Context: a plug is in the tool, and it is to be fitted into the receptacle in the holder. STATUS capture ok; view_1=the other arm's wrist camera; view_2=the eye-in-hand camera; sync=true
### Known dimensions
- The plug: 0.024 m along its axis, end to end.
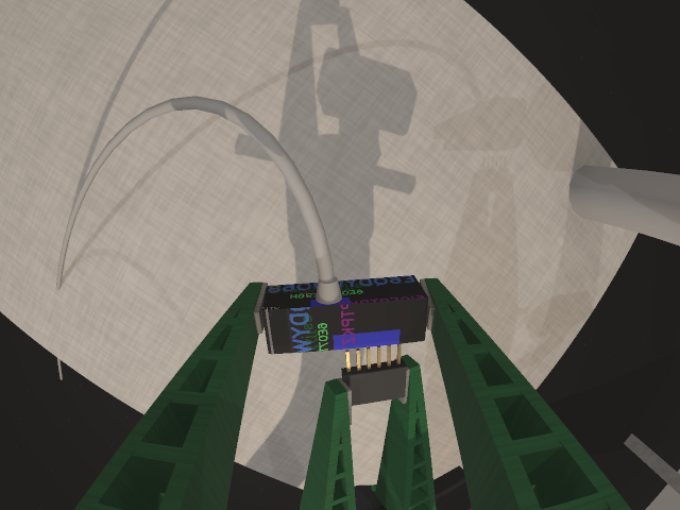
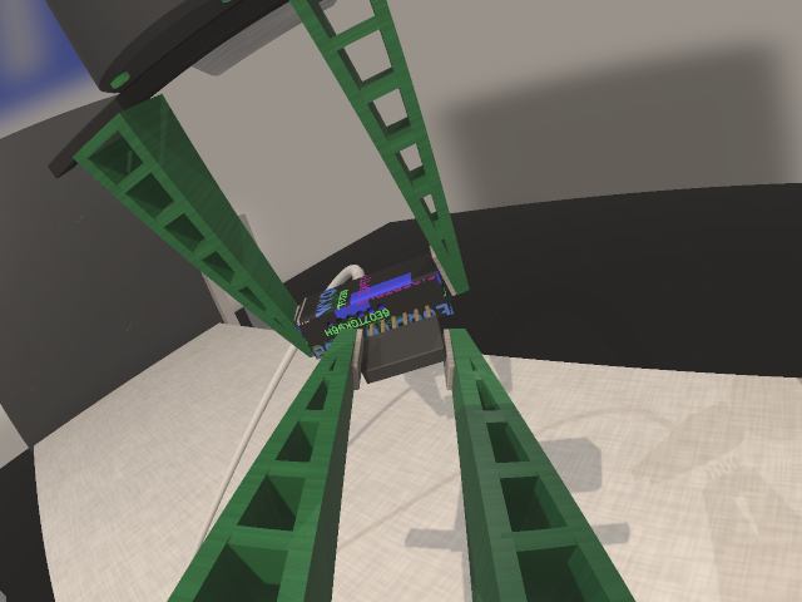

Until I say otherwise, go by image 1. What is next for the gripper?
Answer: Swing the plug's rear end 2° nearer to the camera, pivoting on its leading end. Roll it 2° anticlockwise, as seen from its rear end. Move the plug 14 mm to the left and 4 mm nearer to the camera. Then push it straight in.

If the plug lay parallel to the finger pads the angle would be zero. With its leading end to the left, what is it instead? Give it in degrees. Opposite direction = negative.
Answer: 4

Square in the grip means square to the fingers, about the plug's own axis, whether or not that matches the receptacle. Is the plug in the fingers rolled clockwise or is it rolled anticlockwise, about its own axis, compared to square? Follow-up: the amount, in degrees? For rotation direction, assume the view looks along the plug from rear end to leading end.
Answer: 19° anticlockwise
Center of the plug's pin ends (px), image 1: (373, 347)
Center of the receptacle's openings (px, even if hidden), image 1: (331, 342)
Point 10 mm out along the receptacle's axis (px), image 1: (332, 367)
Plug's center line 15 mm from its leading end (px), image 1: (374, 380)
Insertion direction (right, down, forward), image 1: [-0.04, -0.93, -0.36]
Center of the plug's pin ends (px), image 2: (399, 316)
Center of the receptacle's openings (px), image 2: (354, 315)
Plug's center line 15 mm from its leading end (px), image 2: (402, 345)
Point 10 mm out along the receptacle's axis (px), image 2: (352, 333)
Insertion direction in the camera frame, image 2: [-0.02, -0.48, 0.88]
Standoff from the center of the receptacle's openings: 5 mm
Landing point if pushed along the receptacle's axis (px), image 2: (399, 307)
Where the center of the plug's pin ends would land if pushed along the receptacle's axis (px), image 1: (373, 334)

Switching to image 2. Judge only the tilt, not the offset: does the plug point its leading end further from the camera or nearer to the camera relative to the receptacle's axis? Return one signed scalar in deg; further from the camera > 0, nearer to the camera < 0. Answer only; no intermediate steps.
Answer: -1

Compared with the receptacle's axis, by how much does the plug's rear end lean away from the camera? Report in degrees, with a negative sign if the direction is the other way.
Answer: 1
